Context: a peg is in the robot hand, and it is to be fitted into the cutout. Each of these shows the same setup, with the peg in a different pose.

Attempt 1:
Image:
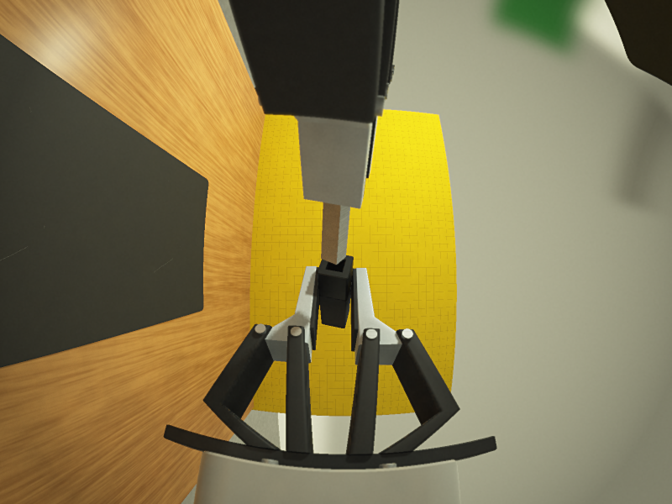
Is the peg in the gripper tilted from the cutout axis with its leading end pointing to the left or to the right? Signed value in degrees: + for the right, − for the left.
-3
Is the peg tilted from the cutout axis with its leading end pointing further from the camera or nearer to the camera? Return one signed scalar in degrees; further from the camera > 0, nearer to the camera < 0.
-15
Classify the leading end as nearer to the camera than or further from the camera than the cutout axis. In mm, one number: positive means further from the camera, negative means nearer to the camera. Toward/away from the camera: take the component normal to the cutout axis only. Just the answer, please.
-6
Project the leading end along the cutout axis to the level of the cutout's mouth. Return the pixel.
(333, 273)

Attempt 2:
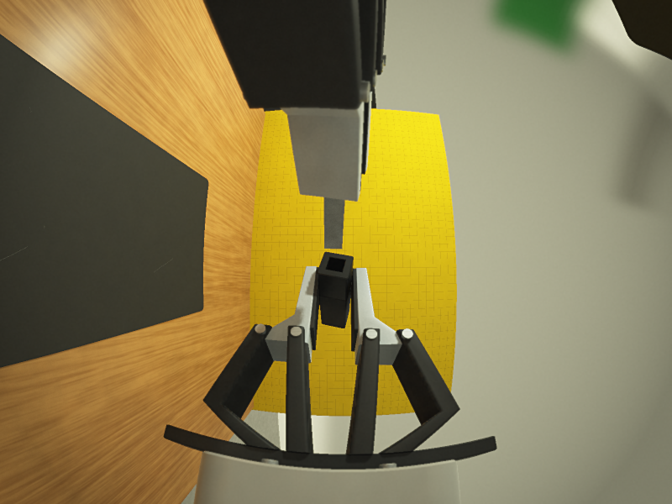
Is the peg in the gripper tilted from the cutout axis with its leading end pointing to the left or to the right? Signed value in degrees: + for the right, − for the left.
-1
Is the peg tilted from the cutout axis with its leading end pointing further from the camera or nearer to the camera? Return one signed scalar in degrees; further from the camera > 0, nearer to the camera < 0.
-2
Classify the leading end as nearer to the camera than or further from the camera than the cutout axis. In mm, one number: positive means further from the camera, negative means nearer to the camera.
+1
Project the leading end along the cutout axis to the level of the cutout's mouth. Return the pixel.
(333, 262)

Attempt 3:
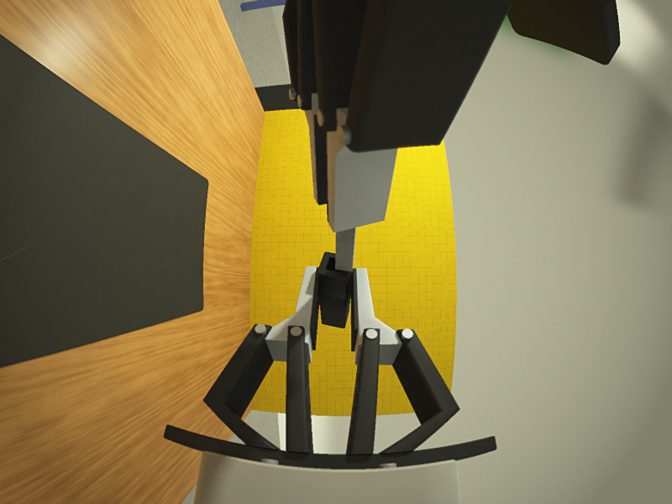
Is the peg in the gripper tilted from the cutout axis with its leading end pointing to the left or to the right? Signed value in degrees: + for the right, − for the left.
-1
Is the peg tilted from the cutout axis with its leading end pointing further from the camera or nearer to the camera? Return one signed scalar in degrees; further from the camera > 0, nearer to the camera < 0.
-3
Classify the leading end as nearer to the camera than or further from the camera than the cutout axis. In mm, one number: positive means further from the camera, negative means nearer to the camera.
-1
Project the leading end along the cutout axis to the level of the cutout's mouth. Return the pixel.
(344, 265)

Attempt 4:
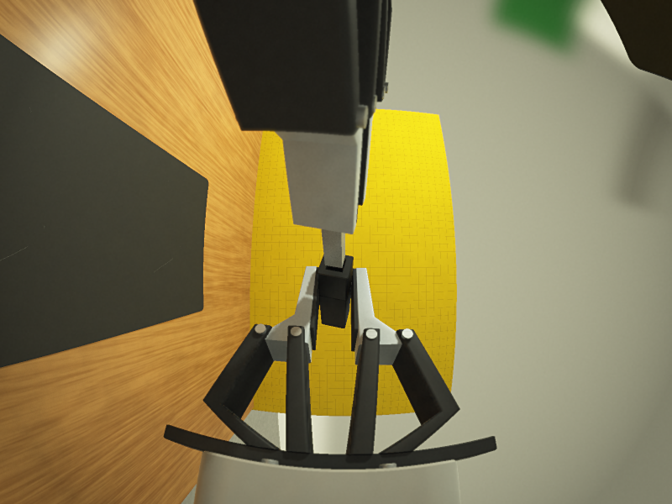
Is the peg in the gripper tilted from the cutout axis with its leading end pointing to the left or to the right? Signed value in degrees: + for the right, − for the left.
+2
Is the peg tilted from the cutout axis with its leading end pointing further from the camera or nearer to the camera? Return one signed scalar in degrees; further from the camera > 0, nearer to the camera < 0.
+6
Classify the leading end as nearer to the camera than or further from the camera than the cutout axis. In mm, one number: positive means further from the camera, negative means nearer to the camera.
-2
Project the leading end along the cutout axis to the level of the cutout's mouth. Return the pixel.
(335, 267)

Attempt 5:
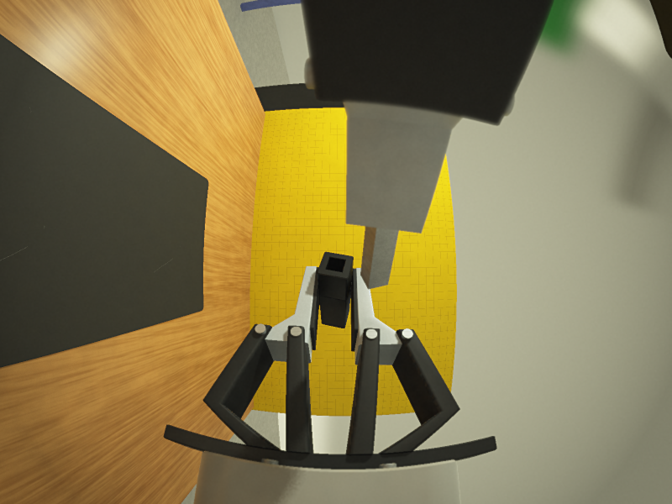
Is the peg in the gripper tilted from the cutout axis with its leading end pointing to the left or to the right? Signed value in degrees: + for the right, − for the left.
0
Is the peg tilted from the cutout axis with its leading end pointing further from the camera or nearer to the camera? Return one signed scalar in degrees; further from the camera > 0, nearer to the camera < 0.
-7
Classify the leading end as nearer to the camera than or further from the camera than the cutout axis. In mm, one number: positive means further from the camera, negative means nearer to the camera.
-23
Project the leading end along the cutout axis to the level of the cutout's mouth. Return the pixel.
(369, 306)

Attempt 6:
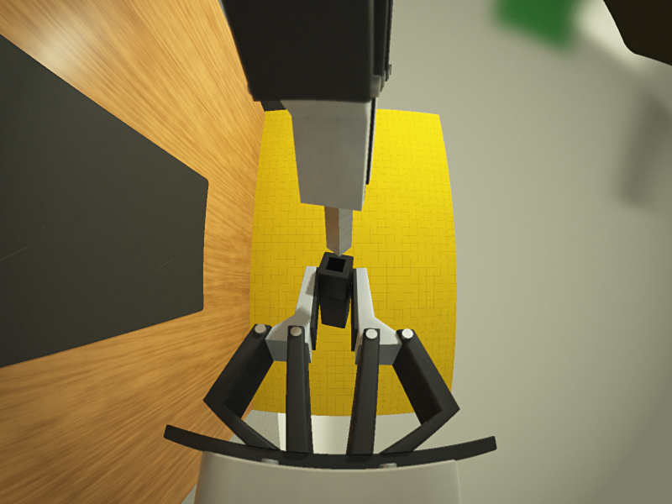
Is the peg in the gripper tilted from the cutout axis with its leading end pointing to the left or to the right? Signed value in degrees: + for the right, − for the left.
+1
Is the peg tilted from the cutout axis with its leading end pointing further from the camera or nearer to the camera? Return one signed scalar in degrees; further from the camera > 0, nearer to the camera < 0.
+2
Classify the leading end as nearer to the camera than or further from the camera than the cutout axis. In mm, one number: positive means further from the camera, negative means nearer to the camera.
0
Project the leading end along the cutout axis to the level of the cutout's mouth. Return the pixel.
(338, 264)

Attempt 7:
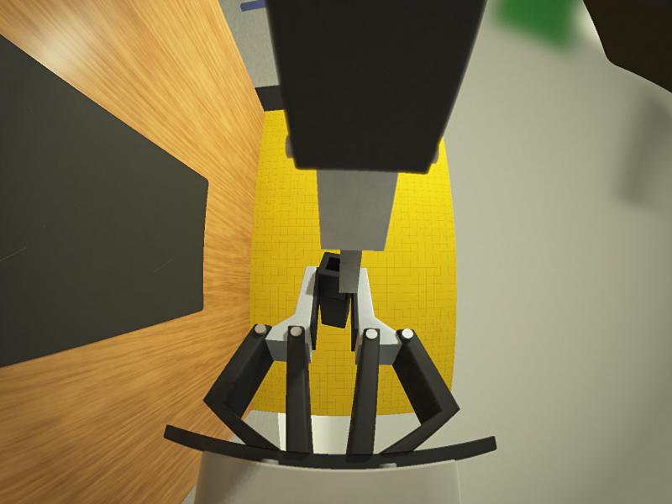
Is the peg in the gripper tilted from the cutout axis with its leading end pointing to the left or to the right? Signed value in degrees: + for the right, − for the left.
0
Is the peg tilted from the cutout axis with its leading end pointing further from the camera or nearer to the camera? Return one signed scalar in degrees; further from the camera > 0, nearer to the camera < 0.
-3
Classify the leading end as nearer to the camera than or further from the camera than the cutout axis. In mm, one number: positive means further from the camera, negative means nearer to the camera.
-14
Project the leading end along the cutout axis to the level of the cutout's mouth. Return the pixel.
(348, 288)

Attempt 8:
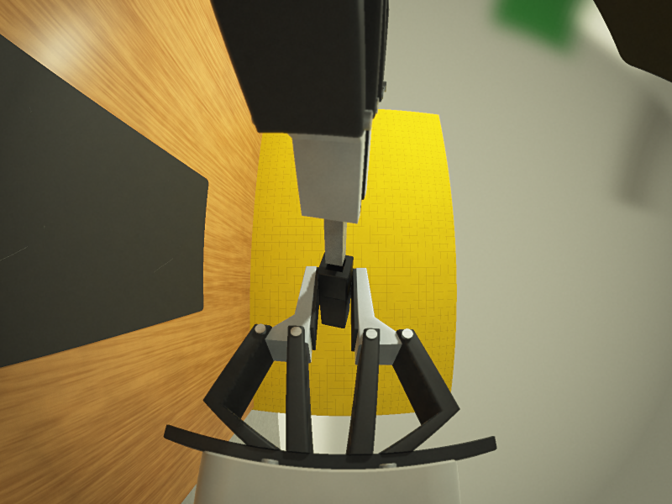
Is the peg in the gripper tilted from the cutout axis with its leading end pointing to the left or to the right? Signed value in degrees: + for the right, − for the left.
0
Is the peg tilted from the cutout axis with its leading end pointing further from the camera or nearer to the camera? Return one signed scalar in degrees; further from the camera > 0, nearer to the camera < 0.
0
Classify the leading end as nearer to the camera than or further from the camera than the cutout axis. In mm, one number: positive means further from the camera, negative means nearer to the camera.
0
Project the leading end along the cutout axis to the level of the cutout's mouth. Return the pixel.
(335, 264)
